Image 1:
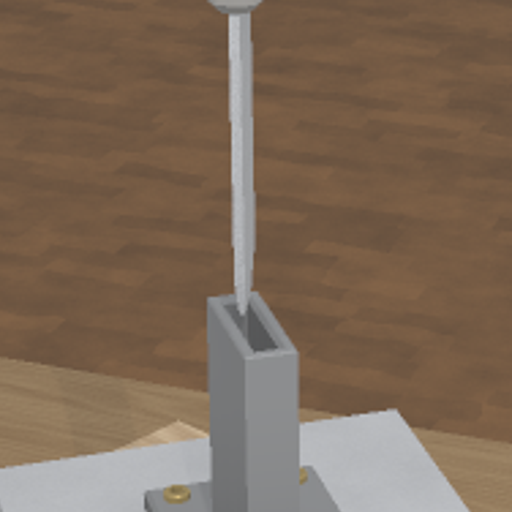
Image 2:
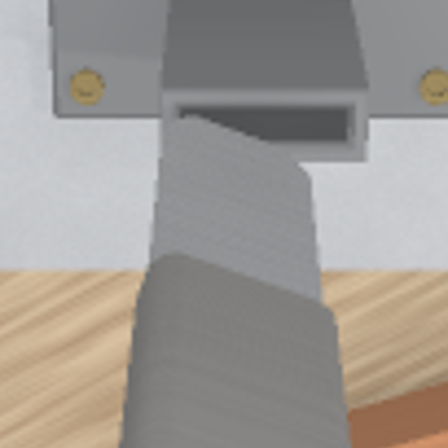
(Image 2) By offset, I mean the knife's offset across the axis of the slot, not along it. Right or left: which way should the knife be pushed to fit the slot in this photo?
It should be pushed to the right.

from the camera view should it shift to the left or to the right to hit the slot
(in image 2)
to the right

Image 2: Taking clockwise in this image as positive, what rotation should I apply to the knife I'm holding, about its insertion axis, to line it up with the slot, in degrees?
-21°

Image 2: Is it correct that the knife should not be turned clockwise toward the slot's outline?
Yes
